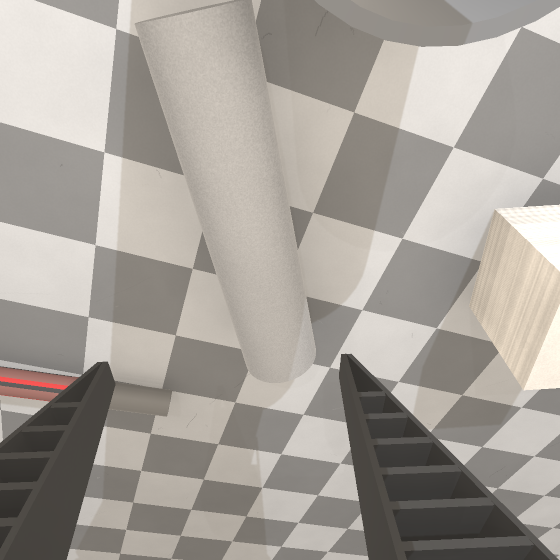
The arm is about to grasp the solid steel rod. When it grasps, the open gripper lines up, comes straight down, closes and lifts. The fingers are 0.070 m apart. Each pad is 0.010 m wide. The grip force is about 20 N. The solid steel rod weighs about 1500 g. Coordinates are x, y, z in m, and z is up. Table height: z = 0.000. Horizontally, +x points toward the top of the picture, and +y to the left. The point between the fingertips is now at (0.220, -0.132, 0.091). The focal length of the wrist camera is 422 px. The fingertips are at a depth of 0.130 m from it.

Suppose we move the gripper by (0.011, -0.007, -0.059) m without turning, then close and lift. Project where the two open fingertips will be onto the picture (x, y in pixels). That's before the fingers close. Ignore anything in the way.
(165, 243) and (337, 238)

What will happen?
It slips out of the fingers as they lift.

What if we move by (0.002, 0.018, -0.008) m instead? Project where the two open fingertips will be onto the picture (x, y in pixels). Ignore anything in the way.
(59, 350) and (280, 343)

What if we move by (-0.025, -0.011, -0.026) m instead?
(173, 365) and (351, 359)

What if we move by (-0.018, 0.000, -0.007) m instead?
(129, 393) and (332, 386)

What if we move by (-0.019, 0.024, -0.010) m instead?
(64, 392) and (264, 385)

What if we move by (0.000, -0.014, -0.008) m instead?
(163, 352) and (378, 345)

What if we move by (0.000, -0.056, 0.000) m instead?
(293, 367) and (515, 360)
